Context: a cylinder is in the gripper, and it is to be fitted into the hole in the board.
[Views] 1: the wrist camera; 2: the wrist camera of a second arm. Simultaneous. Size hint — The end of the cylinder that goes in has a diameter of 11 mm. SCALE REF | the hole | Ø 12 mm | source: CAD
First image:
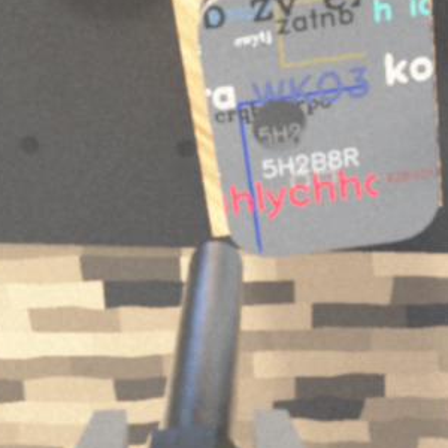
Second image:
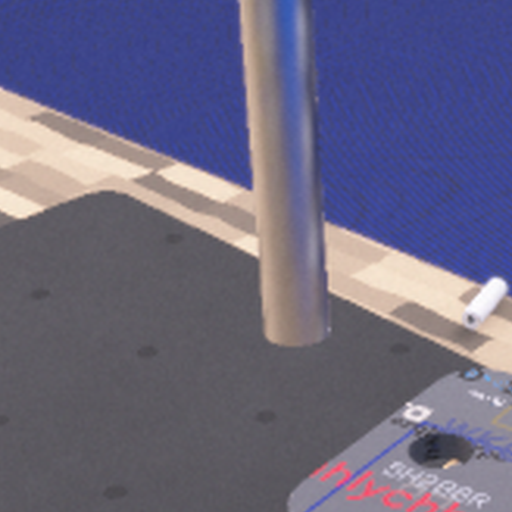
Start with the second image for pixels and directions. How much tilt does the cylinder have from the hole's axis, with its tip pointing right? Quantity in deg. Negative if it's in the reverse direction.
-1
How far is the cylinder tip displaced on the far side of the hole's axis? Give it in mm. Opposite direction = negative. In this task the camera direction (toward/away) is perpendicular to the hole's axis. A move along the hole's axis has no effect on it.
-3.6
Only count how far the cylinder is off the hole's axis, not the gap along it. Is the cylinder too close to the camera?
Yes.
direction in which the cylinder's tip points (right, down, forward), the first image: [0.06, -0.37, 0.93]
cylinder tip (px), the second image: (297, 332)
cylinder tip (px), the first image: (216, 266)
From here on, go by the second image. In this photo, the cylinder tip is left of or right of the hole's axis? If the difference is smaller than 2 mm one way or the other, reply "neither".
left
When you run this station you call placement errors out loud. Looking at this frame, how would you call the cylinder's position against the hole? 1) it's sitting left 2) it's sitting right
1
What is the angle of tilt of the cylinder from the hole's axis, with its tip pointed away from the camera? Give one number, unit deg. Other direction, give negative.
-4
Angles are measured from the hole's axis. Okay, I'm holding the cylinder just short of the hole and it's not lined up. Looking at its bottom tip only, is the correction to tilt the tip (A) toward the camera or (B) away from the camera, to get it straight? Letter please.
B
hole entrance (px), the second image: (441, 450)
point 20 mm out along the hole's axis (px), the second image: (438, 352)
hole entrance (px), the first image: (280, 126)
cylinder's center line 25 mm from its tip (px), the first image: (209, 329)
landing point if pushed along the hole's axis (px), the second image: (307, 467)
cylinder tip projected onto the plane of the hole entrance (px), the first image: (216, 209)
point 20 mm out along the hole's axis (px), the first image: (286, 160)
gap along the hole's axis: 27.1 mm
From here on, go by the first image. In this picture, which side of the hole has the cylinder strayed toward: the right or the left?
It has strayed toward the left.
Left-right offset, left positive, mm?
15.3 mm
